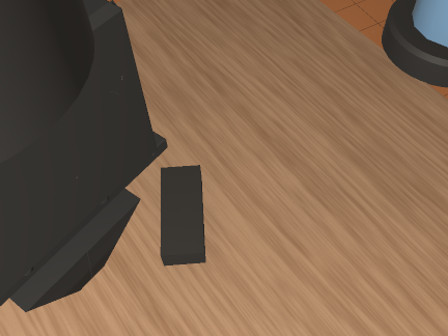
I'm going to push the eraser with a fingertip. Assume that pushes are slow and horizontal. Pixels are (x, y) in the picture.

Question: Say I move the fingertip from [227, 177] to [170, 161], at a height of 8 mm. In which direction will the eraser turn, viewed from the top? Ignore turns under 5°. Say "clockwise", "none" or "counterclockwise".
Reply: counterclockwise
